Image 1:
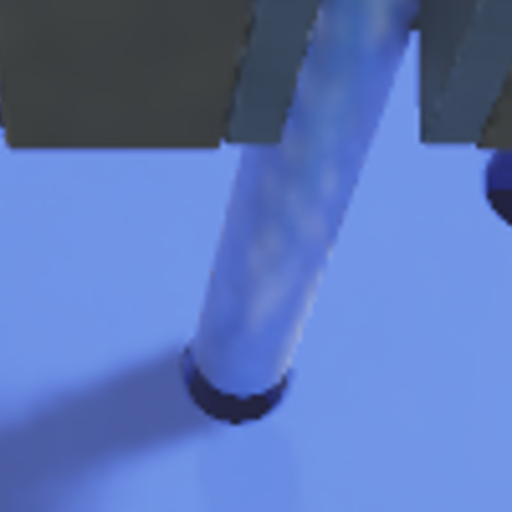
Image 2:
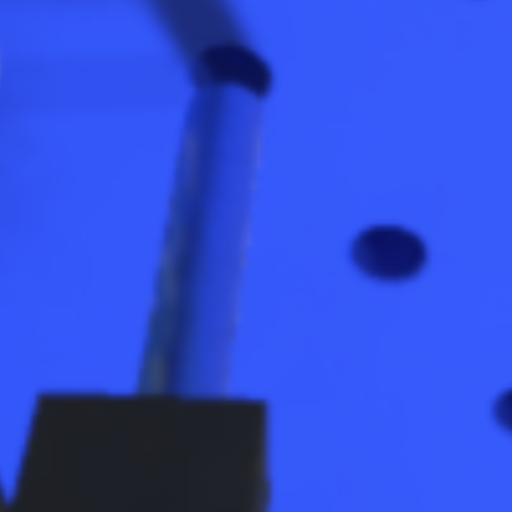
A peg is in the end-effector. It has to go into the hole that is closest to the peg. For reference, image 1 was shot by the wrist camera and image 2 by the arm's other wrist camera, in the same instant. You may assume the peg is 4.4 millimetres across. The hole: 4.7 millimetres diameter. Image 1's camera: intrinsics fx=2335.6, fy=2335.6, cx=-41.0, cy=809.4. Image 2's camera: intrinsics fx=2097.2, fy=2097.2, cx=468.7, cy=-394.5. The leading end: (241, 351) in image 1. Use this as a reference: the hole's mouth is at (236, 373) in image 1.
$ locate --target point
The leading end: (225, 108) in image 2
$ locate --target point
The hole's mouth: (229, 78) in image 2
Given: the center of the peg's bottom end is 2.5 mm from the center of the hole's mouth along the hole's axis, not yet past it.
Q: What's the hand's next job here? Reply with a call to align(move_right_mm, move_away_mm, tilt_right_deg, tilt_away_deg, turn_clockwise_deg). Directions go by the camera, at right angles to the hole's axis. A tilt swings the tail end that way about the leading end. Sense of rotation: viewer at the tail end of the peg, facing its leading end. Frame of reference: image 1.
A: align(0.1, 0.0, 0, 0, 0)
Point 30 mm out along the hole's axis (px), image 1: (340, 39)
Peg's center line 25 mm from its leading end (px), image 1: (328, 73)
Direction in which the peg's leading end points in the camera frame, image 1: [0.00, 0.18, 0.98]
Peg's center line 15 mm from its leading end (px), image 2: (193, 319)
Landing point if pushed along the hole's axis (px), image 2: (230, 77)
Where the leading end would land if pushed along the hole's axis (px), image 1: (235, 371)

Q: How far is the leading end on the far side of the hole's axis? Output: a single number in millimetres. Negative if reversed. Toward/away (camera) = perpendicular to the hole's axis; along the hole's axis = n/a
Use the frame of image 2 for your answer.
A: -0.1
